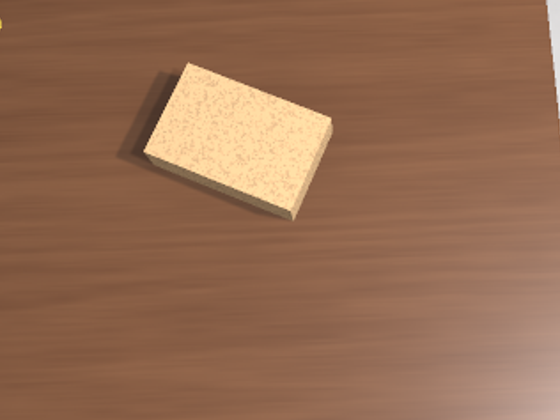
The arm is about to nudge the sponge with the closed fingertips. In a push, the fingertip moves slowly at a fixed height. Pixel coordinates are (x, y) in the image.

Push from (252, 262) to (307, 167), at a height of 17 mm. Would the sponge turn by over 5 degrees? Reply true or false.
true
